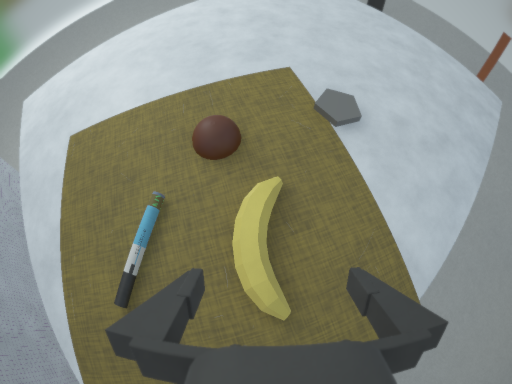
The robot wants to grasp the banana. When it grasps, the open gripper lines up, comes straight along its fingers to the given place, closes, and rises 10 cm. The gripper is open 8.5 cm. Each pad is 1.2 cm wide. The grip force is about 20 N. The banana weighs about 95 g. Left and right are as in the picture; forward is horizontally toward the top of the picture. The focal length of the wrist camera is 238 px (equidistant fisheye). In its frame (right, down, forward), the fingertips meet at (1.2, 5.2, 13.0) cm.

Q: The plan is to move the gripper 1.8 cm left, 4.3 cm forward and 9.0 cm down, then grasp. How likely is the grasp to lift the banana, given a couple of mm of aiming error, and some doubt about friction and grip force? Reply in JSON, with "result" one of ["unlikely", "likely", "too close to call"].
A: {"result": "too close to call"}

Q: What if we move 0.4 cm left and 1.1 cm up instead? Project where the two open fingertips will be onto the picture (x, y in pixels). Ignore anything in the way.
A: (193, 277) and (347, 277)

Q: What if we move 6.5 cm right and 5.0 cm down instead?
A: (300, 284) and (394, 276)

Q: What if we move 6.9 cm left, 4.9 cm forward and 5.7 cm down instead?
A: (149, 226) and (240, 229)

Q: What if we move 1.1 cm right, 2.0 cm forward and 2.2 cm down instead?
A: (229, 254) and (349, 252)
